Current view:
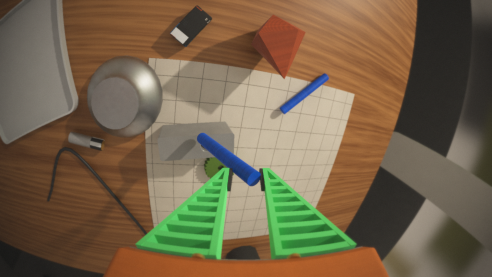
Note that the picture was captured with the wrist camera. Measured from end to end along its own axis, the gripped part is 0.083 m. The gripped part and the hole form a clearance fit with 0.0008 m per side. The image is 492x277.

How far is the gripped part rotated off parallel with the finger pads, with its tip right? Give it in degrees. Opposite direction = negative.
-35
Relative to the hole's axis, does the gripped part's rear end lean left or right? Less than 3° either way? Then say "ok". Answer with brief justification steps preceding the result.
Tip at [202, 138]
50 mm back along its center line: [228, 158]
If it were straight, that would be at [208, 163]
The difference has a component of 20.8 px right
At about 1.31 px/mm, that's 20.8 / 1.31 = 15.9 mm
Its rear end leans asin(15.9 / 50) = 19° that way, so its tip points left
Answer: Right
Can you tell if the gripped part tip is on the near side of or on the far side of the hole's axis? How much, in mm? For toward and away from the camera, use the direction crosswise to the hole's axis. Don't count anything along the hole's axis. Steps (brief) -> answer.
Tip at [202, 138], hole at [206, 145]
Gap along the axis ≈ 9.0 mm
Pushed straight in, it lands at [201, 134]
Its miss has a component of 12.0 px to the near side
Scale that way ≈ 0.89 px/mm
Offset = 12.0 / 0.89 = 13.5 mm
Answer: 13.5 mm to the near side
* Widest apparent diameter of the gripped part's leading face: 11 px
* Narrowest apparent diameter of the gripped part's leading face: 10 px
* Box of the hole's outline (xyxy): [200, 140, 212, 151]
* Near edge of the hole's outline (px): [205, 140]
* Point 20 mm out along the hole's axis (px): [209, 154]
